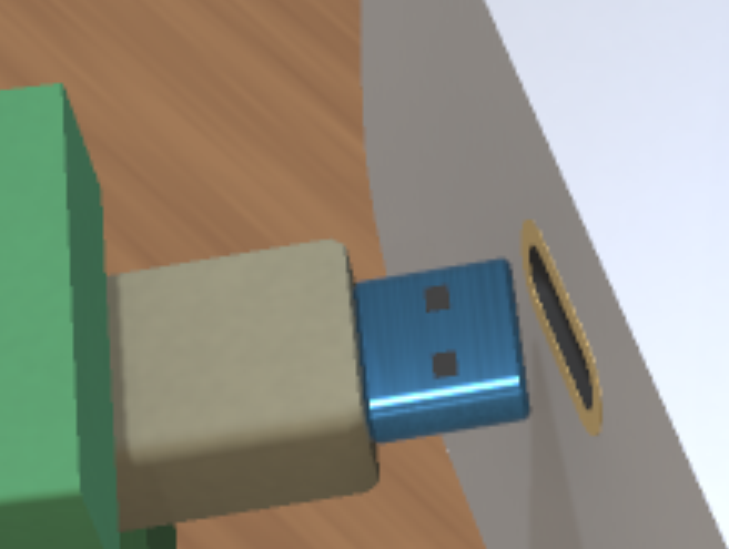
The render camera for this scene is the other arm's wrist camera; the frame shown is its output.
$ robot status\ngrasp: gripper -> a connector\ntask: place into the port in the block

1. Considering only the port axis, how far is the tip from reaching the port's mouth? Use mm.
2 mm

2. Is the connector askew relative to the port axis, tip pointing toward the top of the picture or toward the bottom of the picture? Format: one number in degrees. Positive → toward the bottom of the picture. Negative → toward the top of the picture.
4

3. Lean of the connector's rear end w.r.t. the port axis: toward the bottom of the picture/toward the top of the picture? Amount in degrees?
Up, 4°

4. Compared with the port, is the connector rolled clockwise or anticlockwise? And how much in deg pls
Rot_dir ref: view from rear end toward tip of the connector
0°

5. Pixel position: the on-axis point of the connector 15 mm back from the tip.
x=183, y=392

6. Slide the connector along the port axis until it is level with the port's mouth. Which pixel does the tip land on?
x=561, y=327

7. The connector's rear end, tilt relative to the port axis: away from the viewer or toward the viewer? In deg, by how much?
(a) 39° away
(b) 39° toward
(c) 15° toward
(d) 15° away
d

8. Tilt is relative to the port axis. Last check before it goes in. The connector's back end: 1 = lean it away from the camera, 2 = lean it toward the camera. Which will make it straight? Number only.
2

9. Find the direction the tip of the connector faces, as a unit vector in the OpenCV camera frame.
[0.99, -0.14, -0.08]

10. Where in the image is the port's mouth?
x=561, y=326

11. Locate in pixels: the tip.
x=520, y=337
